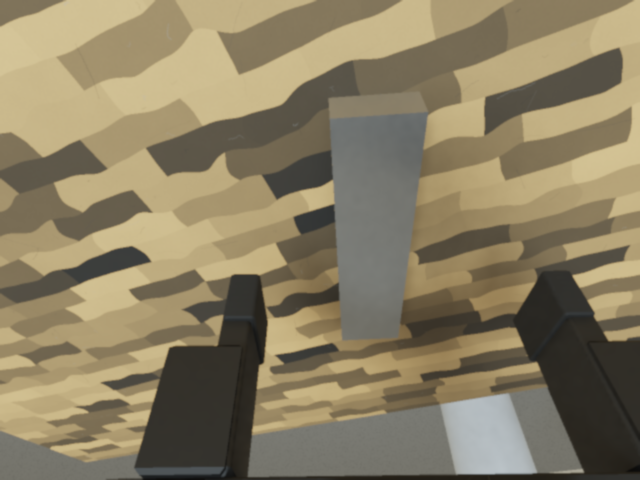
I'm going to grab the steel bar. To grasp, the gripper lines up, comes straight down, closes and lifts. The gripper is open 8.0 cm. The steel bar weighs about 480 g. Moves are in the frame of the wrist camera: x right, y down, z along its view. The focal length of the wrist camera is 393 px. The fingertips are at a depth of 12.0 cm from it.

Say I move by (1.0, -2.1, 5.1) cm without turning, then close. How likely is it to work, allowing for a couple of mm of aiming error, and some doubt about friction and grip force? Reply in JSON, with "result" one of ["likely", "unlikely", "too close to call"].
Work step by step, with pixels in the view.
Open fingertips: (303, 234) and (486, 232)
Their height above the table: 0.8 cm
Way in: clear.
The fingers overlap it by 0.7 cm from their tips.
Width at the pads: 3.1 cm
Once gripped, the pads press on it head-on.
Weight: about 480 g
Center of mass: (371, 246), 0.8 cm horizontally from the middle of where it's gripped
The pads can hold that.
Answer: {"result": "likely"}

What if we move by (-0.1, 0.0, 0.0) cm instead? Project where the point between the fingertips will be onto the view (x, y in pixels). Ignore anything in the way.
(391, 298)
